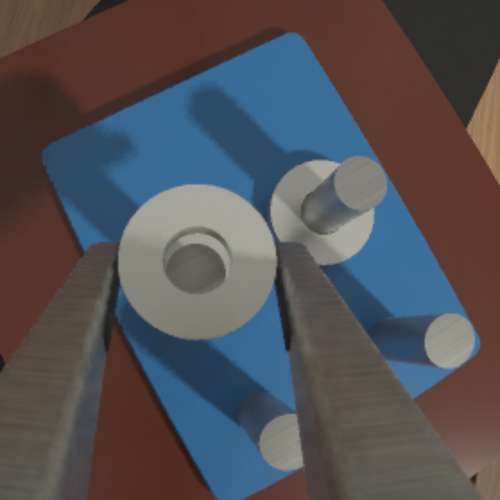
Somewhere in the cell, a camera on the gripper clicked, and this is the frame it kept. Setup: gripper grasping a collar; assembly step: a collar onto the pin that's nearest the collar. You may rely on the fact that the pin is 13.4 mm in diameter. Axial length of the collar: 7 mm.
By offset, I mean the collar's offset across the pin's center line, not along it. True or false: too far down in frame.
False
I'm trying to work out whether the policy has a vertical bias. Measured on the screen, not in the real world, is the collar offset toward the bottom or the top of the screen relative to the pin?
Top
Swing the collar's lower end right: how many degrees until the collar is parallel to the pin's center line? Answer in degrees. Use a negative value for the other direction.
-2
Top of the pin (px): (195, 272)
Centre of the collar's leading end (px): (197, 265)
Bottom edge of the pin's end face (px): (195, 302)
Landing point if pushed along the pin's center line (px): (195, 268)
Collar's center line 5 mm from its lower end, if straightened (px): (198, 263)
